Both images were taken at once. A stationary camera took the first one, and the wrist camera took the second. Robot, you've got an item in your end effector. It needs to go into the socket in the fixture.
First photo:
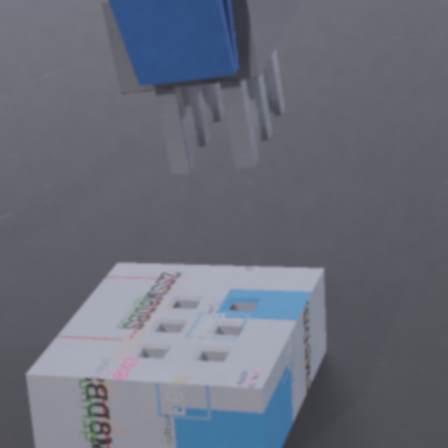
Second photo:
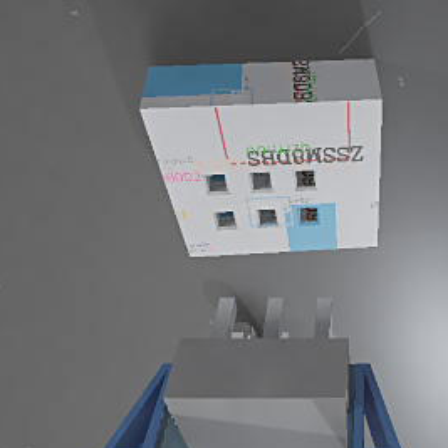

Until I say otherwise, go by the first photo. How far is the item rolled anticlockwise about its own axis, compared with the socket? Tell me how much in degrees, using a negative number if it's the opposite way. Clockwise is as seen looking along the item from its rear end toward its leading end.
1
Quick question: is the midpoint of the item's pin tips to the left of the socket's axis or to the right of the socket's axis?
Right
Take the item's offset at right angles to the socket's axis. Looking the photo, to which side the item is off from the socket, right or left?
Right
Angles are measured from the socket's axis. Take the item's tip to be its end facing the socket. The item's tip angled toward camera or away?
away
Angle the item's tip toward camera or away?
toward
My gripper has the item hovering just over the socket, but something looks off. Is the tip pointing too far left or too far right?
Too far right.
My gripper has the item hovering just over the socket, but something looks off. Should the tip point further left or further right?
Further left.
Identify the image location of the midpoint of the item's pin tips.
(229, 140)
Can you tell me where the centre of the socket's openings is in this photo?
(197, 326)
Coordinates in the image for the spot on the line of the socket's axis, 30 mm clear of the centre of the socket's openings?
(188, 184)
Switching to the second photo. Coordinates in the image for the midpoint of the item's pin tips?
(280, 320)
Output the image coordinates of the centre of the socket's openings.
(264, 201)
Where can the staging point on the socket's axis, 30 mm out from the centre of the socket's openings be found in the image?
(264, 278)
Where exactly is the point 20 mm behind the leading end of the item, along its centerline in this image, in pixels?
(271, 380)
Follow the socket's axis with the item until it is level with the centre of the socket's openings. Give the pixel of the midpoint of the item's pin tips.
(278, 223)
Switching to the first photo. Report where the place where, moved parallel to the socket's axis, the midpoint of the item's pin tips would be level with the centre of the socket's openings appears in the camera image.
(239, 322)
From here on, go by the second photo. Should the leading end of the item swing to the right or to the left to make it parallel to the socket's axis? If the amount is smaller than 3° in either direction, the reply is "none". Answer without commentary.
Left
